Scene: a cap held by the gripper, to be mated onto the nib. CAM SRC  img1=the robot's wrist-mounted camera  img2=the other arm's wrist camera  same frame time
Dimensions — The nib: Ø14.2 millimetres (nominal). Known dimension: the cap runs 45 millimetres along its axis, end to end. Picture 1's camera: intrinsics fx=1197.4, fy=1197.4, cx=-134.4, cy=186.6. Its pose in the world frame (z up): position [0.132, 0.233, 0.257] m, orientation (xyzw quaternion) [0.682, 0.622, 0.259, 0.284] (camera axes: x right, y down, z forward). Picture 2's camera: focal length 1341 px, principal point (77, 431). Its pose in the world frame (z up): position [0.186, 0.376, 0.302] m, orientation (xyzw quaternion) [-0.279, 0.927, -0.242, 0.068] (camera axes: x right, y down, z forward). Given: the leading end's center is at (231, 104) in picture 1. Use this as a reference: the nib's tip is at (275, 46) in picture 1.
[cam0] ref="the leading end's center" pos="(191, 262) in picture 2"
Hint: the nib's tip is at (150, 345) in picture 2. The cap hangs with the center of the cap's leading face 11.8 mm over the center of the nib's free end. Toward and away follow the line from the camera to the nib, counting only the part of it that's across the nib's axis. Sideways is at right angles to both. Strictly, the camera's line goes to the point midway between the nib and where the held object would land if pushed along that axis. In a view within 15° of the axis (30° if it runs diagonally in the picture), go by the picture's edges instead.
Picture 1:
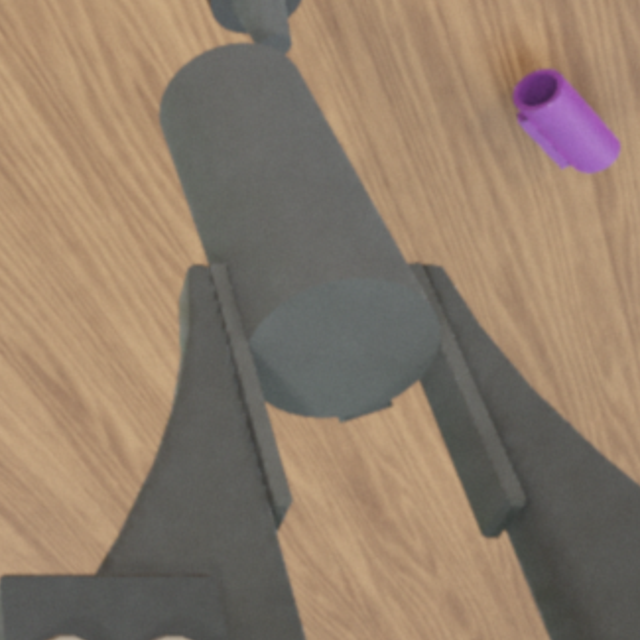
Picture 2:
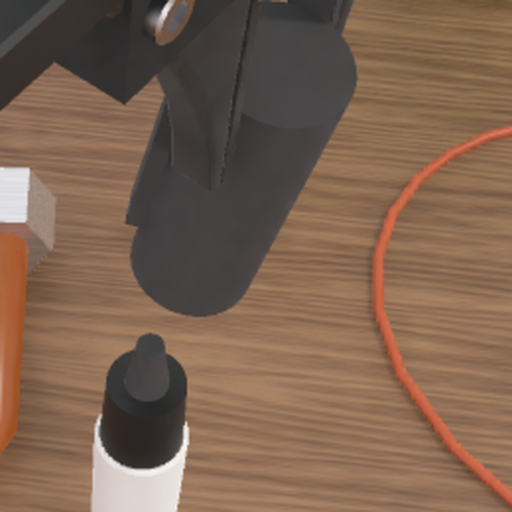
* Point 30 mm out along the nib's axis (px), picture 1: (338, 209)
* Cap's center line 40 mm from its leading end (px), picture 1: (325, 316)
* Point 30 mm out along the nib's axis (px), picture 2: (163, 220)
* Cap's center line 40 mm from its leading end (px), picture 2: (268, 90)
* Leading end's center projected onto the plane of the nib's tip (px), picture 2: (184, 309)
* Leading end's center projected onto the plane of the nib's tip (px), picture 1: (212, 45)

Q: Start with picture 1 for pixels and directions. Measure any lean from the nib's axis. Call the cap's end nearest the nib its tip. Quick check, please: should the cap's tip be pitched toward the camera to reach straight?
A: Yes

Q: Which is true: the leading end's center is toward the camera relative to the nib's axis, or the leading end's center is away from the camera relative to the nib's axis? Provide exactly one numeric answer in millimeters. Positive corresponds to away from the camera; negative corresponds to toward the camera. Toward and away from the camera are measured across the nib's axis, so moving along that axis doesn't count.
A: -3.9

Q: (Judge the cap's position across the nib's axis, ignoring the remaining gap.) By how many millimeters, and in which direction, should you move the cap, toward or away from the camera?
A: 3.9 mm away from the camera

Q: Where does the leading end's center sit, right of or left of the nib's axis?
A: Left

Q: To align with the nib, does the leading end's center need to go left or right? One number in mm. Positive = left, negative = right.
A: -7.5

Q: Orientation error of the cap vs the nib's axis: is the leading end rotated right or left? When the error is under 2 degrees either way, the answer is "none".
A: Left

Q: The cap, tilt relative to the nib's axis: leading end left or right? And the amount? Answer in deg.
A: Left, 4 degrees
